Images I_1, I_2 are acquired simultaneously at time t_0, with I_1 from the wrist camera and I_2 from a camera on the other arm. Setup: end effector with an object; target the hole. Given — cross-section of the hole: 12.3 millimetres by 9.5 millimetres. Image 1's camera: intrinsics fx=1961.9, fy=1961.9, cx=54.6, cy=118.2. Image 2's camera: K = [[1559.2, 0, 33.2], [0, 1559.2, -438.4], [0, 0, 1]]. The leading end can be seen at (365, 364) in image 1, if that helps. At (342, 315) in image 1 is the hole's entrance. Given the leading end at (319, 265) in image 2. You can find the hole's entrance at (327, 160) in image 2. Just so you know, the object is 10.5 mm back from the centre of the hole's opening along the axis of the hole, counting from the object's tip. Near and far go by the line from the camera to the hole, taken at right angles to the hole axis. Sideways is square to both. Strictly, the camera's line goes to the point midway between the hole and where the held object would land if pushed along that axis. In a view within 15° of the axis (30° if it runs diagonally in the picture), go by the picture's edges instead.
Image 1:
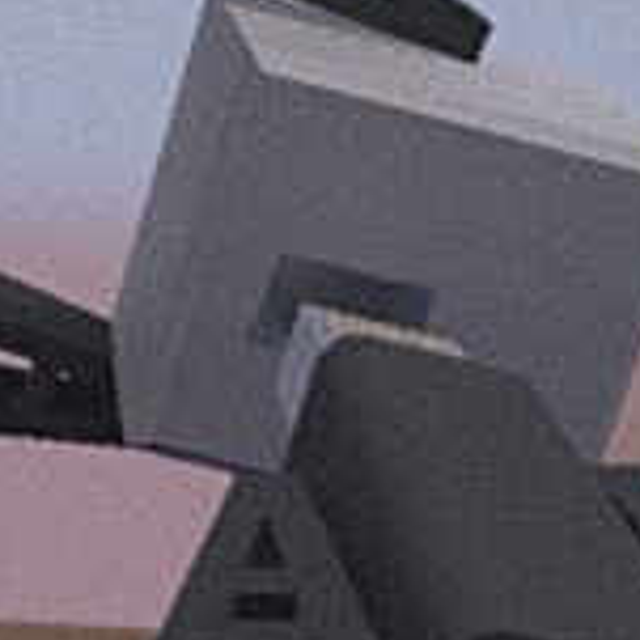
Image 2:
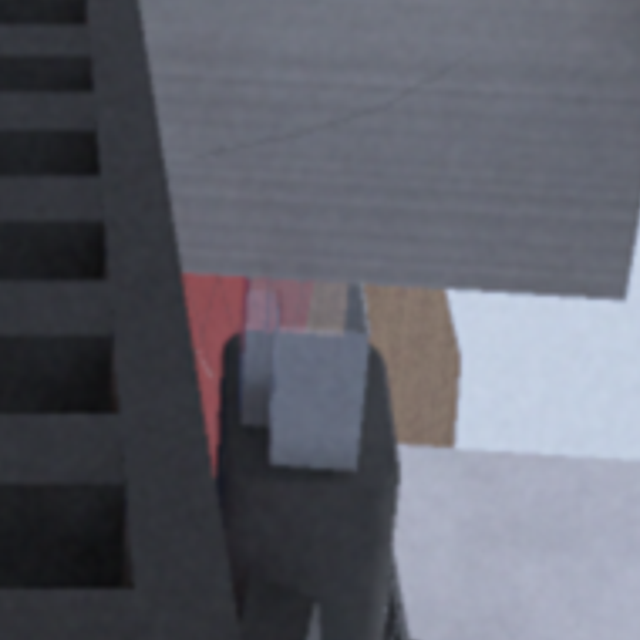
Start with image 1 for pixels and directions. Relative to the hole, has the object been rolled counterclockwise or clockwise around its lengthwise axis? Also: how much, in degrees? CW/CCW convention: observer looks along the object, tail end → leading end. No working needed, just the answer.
0.0 degrees
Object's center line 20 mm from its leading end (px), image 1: (420, 480)
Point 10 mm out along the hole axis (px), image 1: (364, 361)
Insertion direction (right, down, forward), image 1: [-0.01, -0.23, 0.97]
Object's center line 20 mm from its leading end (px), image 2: (304, 447)
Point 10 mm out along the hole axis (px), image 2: (319, 261)
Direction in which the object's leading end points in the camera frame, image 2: [-0.01, -0.92, -0.38]
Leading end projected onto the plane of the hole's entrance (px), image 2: (327, 160)
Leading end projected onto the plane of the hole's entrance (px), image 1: (342, 315)
